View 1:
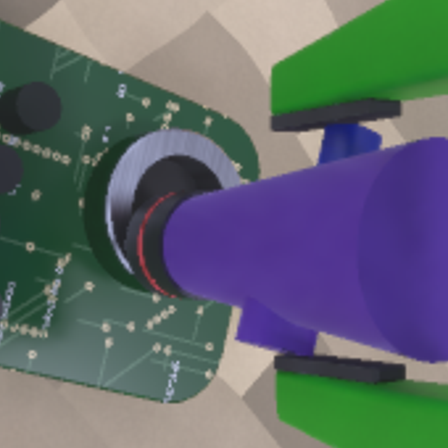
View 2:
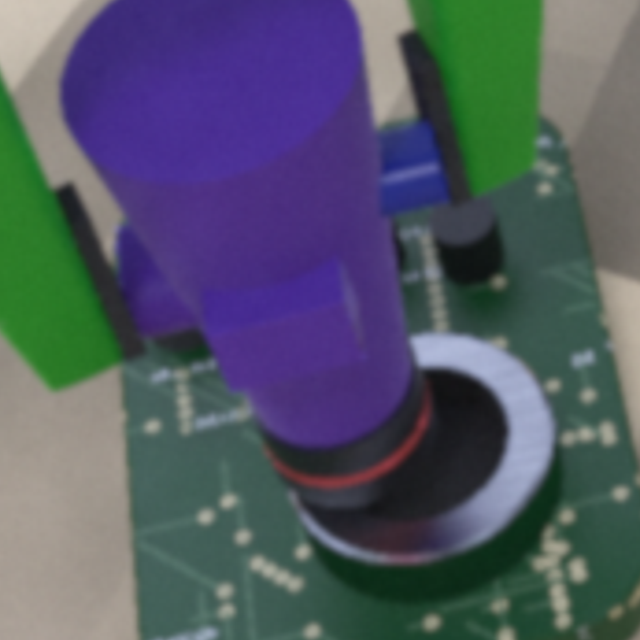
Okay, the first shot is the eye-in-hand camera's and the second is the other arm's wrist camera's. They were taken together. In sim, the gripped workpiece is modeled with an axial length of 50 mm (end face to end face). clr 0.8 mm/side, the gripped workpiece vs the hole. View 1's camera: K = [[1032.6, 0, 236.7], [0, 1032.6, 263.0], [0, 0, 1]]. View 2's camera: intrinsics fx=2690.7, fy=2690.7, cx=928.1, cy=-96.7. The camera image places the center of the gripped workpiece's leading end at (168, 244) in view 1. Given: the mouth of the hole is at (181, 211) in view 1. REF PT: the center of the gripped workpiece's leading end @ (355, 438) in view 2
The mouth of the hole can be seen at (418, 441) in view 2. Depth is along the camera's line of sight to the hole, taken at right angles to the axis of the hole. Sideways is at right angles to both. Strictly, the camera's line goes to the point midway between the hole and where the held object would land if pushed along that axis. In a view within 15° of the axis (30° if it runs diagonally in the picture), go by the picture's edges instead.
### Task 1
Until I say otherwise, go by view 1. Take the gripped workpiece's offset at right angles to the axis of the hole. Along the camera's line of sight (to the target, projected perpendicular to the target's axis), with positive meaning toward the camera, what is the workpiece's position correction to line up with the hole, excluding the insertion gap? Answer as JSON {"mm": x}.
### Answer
{"mm": -2.9}

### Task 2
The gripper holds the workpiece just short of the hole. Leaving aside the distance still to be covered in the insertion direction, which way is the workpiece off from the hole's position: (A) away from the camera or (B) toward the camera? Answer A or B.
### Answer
B
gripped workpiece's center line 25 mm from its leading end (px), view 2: (289, 267)

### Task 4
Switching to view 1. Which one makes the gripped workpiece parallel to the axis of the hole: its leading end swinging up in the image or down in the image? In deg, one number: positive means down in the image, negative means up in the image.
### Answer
+1

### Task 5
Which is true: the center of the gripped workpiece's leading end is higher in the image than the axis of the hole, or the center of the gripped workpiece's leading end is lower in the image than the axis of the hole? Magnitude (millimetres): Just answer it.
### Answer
4.5 mm lower

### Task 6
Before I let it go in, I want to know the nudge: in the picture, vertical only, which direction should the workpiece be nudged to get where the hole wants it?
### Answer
Up
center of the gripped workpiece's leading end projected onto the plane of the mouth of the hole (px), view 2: (357, 444)
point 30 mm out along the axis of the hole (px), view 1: (320, 201)
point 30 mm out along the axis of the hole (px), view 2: (353, 231)
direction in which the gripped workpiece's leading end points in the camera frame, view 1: [-0.58, -0.03, 0.81]
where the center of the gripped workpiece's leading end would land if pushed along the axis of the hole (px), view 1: (165, 244)
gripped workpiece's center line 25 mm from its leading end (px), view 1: (281, 247)
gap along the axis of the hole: 0.9 mm

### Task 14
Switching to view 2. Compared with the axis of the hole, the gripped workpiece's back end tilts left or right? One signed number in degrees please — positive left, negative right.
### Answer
+1
